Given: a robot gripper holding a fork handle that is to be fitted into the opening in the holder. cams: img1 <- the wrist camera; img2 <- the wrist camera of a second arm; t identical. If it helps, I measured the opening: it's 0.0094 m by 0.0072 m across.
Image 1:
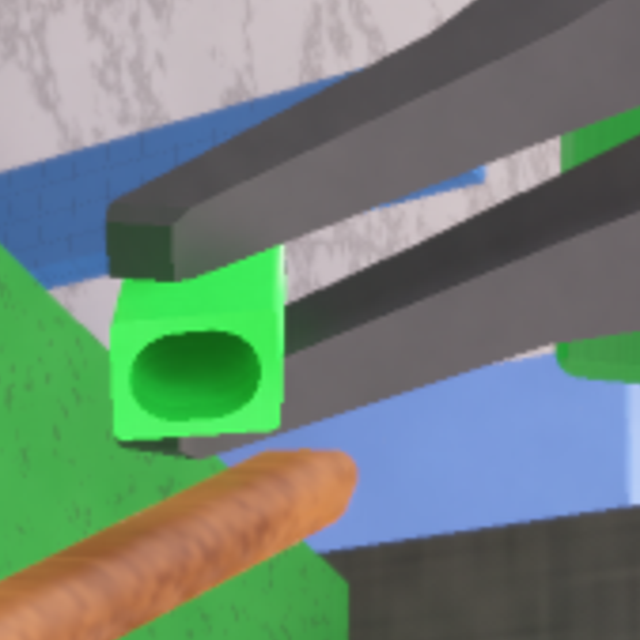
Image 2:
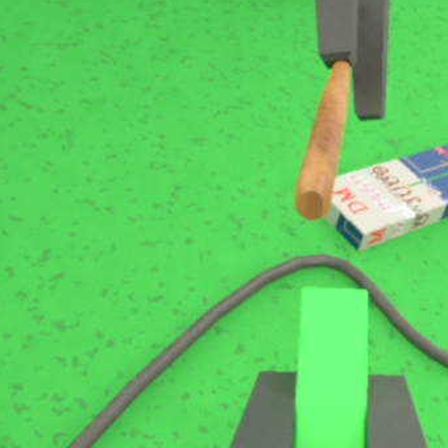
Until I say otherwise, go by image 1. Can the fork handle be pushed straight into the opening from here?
Not yet. Swing the fork handle's back end 30° to the right, pivoting on its leading end. Roll it 6° clockwise, as seen from its back end. Shift the fork handle 0.9 cm to the left and 0.3 cm nearer to the camera. Then slide it straight in.
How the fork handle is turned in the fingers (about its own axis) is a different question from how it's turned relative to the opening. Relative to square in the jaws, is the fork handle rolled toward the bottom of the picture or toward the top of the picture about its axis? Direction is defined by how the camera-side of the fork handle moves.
up
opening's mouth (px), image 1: (194, 376)
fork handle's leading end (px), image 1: (325, 472)
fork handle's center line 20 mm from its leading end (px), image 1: (162, 556)
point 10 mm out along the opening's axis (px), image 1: (188, 417)
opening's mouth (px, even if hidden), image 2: (334, 309)
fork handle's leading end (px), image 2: (310, 205)
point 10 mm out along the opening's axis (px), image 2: (335, 255)
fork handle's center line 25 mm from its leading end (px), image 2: (323, 151)
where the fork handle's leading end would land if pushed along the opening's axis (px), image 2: (307, 276)
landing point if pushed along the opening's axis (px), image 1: (324, 416)
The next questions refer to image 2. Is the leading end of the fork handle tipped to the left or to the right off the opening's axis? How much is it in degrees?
3° left
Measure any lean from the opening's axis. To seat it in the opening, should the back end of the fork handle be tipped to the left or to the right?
left
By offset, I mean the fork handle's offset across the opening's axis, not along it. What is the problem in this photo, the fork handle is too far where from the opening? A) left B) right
A
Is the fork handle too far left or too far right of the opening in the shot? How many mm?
Left, 4 mm
